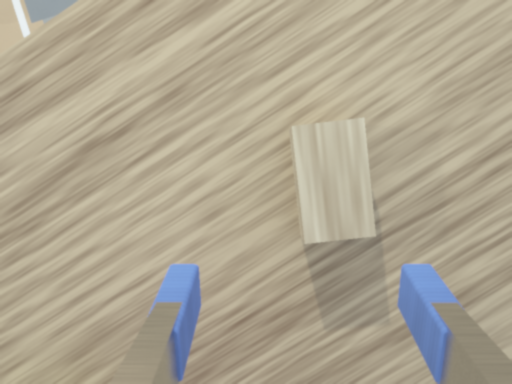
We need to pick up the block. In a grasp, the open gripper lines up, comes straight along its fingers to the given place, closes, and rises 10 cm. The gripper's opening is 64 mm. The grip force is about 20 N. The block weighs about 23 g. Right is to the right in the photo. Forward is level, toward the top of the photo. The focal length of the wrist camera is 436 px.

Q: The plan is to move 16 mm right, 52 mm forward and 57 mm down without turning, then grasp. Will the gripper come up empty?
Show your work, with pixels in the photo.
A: Open fingertips: [255, 135] and [399, 134]
Their height above the table: 17 mm
Way in: clear.
The fingers overlap it by 10 mm from their tips.
Width at the pads: 32 mm
Once gripped, the pads press on it head-on.
Weight: about 23 g
Center of mass: [330, 180]
The pads can hold that.
Answer: No

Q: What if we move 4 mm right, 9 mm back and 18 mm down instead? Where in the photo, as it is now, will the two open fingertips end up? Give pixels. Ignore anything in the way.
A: [218, 297] and [393, 297]

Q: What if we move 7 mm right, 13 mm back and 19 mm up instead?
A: [214, 349] and [444, 350]
